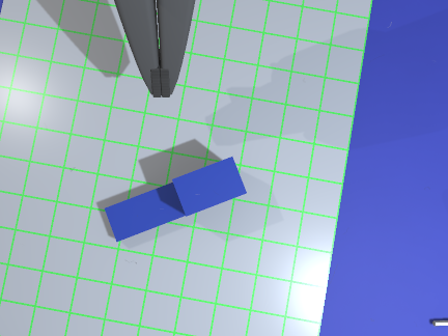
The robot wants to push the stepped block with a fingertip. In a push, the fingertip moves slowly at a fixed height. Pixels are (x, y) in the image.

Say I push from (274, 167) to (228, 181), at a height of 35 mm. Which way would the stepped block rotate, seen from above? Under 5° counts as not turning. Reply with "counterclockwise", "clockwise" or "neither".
neither
